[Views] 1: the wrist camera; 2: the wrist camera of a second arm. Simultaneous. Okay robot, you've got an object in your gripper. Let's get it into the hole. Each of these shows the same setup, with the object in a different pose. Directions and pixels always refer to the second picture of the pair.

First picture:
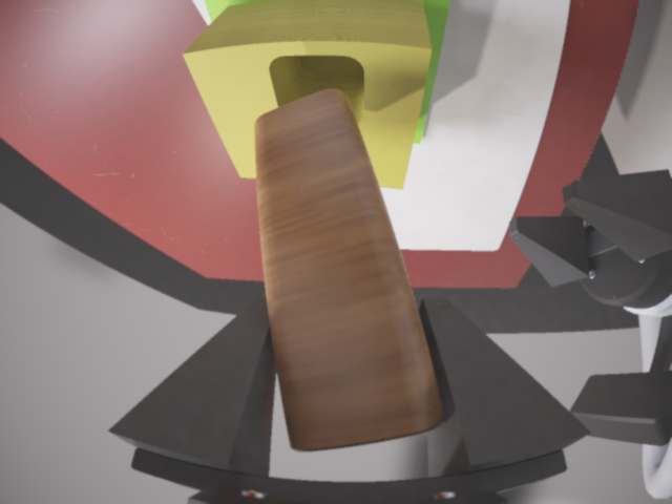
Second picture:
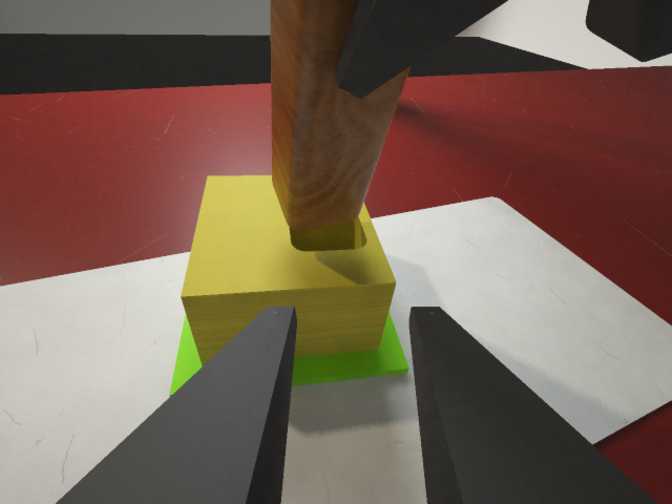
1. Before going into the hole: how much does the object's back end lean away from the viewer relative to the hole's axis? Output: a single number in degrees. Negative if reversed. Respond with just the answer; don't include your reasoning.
-18.7
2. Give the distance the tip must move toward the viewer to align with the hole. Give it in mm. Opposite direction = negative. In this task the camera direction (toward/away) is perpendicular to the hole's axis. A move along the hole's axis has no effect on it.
-0.9
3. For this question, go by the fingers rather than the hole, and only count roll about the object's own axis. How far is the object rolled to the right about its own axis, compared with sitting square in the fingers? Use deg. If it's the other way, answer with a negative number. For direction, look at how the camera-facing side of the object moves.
+13.9

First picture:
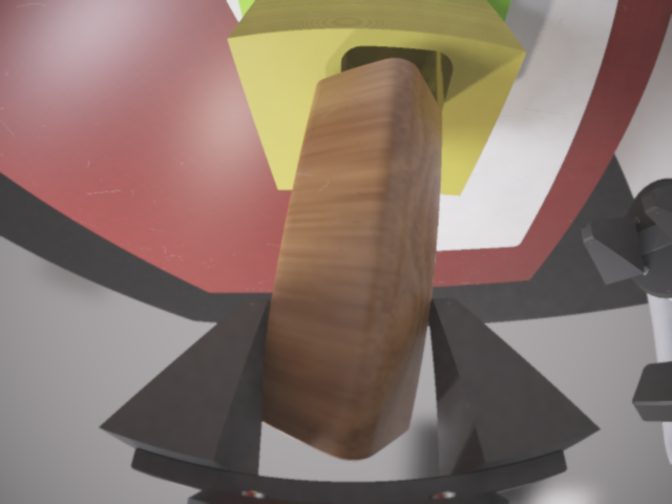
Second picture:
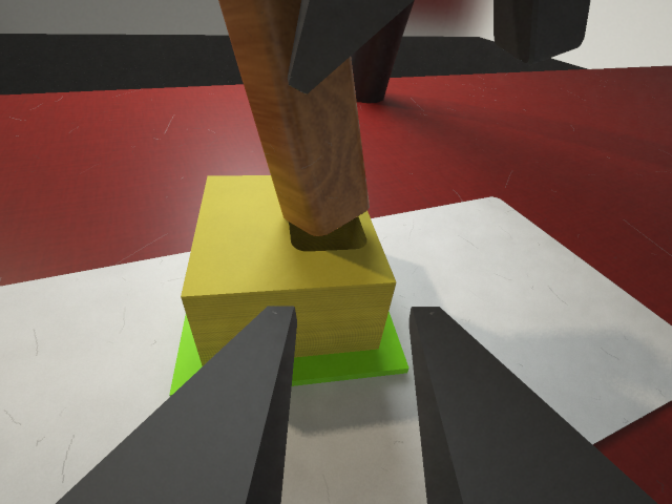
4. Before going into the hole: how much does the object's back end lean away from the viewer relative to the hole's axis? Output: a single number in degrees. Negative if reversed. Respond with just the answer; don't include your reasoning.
+3.5
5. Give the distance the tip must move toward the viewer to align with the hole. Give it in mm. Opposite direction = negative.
+5.6
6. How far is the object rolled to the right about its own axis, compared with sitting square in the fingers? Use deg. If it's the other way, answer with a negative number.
+31.5

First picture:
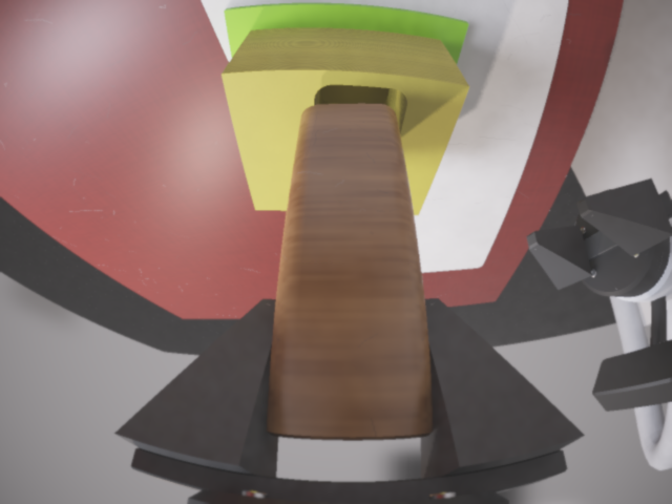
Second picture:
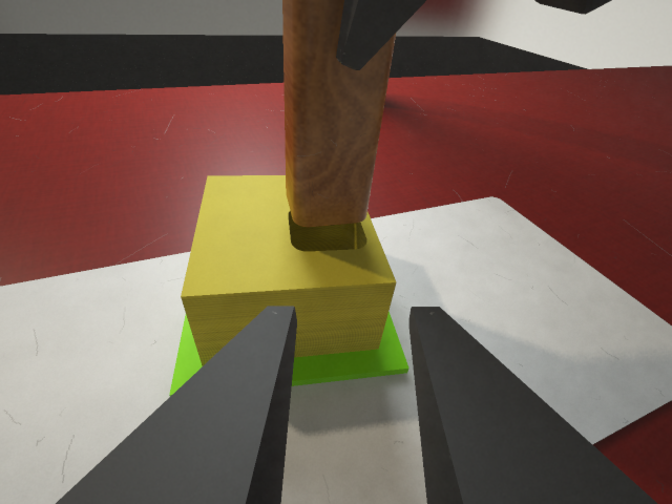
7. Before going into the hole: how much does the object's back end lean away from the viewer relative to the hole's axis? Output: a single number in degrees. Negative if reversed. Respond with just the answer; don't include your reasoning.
0.0
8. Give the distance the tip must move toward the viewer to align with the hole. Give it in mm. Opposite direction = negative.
+4.4
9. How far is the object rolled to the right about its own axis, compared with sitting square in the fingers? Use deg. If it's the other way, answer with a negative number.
0.0
